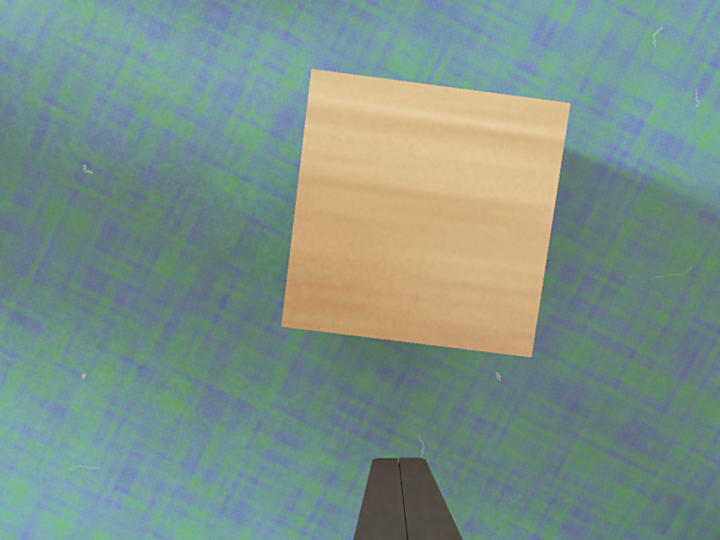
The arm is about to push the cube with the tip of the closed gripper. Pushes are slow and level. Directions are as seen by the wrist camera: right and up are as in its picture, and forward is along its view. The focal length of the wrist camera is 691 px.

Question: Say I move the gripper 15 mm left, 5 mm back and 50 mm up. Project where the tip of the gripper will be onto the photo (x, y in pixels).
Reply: [330, 244]

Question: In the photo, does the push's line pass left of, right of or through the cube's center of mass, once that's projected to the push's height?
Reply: Left of it

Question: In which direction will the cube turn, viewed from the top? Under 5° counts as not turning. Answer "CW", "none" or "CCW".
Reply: CW

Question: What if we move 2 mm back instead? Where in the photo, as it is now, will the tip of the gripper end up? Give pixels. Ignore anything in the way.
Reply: [398, 466]

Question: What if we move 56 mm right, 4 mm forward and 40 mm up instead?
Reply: [638, 288]

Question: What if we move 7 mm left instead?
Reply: [366, 463]

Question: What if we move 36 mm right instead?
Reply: [555, 463]
